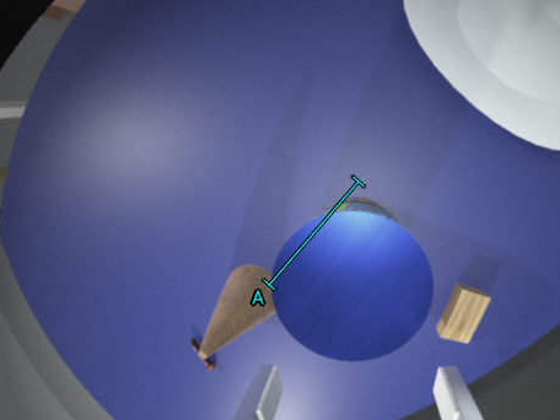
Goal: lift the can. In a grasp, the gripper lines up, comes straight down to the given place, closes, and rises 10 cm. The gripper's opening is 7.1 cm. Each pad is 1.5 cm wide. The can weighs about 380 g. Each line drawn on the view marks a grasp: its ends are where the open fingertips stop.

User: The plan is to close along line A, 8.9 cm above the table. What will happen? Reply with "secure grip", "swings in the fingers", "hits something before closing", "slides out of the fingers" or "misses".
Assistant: slides out of the fingers
